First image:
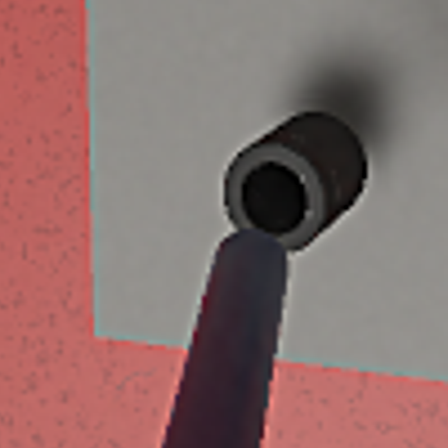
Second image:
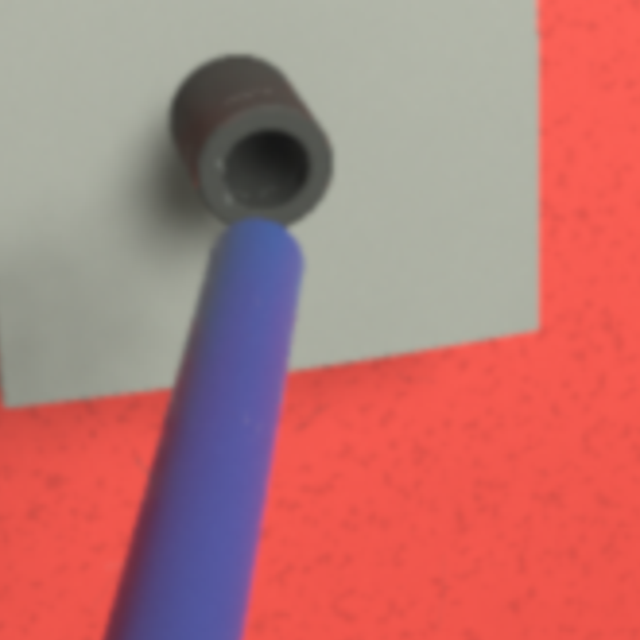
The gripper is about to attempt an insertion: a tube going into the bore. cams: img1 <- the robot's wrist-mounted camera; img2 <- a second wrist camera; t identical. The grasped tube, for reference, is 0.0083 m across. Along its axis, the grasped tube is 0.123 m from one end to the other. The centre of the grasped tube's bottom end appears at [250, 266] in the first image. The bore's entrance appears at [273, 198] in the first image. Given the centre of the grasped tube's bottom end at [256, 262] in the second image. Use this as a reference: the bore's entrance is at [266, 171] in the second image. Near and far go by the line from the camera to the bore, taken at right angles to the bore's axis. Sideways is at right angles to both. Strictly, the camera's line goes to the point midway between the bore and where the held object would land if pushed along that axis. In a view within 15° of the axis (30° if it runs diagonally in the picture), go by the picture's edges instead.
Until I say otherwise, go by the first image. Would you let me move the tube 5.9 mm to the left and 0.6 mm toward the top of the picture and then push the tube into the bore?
No. Swing the tube's rear end 18° to the left and 3° toward the top of the picture, pivoting on its tip. Then make that move, and guide it straight in.
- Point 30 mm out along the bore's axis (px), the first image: [165, 282]
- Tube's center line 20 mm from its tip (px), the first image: [232, 351]
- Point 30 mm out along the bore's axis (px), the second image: [349, 305]
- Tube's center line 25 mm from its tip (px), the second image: [229, 387]
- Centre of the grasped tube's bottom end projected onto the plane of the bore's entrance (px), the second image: [207, 171]
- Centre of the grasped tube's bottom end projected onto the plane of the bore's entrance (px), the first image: [318, 208]

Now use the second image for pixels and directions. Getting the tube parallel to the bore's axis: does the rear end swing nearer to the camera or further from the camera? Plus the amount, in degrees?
11° further

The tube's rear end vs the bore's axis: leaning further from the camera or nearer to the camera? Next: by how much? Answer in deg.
11° nearer
